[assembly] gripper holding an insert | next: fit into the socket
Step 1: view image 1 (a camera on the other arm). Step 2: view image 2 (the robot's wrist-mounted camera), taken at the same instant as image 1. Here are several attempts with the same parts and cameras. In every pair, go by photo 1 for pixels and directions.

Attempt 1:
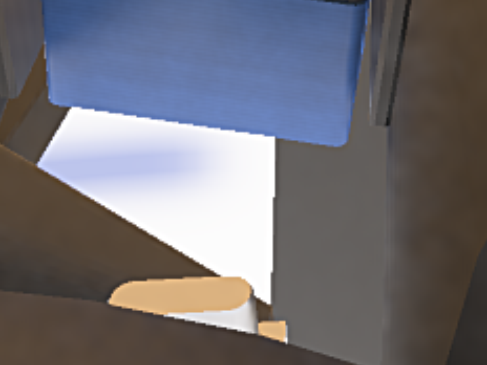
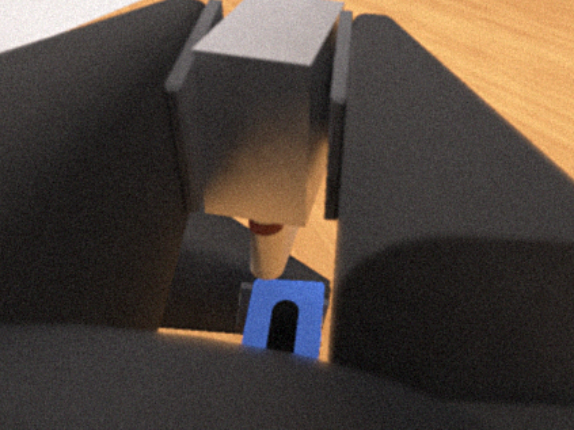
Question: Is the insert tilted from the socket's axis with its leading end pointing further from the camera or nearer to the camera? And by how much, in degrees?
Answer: 2.2 degrees further
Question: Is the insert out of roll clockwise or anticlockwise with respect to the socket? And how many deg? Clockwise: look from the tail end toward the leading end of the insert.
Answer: 8.1 degrees clockwise
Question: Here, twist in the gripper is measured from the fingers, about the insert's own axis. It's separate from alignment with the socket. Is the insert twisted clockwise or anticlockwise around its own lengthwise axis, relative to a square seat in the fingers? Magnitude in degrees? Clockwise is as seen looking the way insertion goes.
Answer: 8.1 degrees clockwise
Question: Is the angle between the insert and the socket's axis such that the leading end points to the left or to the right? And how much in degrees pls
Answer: 7.0 degrees left
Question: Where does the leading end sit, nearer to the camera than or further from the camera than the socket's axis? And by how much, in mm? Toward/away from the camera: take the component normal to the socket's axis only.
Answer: 0.8 mm further
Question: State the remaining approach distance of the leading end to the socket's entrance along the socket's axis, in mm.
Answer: 30.4 mm

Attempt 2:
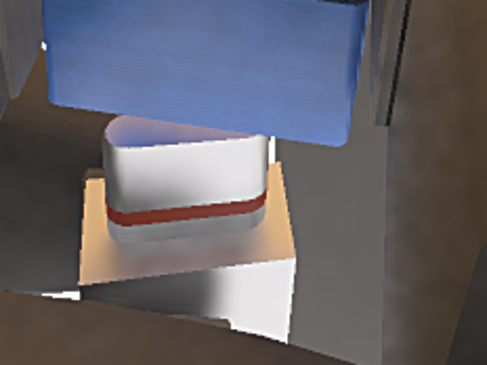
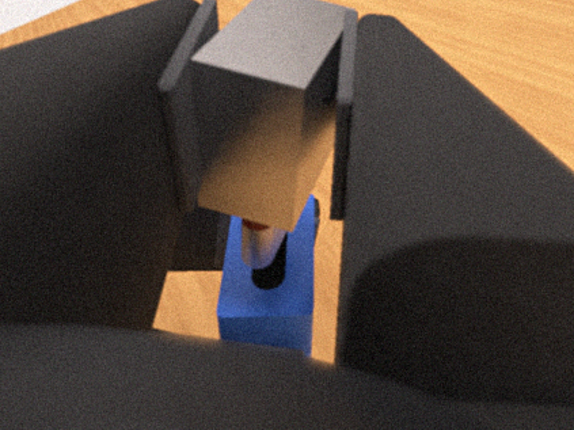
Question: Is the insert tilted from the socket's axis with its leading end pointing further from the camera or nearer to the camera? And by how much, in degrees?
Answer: 3.1 degrees nearer
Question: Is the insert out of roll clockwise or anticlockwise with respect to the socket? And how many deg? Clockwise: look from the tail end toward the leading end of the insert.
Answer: 18.3 degrees clockwise
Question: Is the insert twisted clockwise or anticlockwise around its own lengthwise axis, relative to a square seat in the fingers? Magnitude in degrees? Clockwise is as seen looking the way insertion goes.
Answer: 13.5 degrees clockwise
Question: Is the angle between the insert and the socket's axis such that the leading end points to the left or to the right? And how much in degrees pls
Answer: 0.7 degrees left
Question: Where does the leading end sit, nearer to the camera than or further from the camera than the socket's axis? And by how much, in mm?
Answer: 1.0 mm further
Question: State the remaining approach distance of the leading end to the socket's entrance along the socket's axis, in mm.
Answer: 7.1 mm
